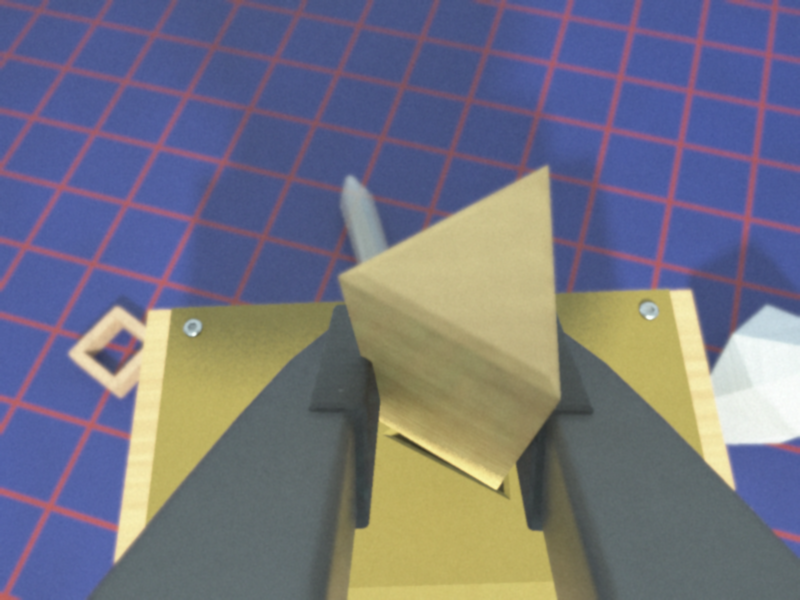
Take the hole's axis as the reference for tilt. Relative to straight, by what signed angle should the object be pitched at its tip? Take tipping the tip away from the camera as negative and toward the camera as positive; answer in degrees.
+9°

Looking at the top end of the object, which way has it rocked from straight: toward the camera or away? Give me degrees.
Toward the camera, 9°

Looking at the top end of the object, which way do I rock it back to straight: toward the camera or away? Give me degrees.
Away from the camera, 9°

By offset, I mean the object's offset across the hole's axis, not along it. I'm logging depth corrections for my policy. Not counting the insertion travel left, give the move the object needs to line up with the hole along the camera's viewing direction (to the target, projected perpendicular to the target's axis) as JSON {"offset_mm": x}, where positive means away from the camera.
{"offset_mm": 3}

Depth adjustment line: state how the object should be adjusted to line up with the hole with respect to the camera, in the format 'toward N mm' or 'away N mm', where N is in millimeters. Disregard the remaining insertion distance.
away 3 mm

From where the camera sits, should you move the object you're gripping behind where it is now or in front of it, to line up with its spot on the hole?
Behind

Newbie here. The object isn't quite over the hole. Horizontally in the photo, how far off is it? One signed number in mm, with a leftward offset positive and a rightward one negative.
+2 mm

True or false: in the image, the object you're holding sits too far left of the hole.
True

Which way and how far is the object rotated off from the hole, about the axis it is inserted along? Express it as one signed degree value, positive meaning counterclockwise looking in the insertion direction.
-2°
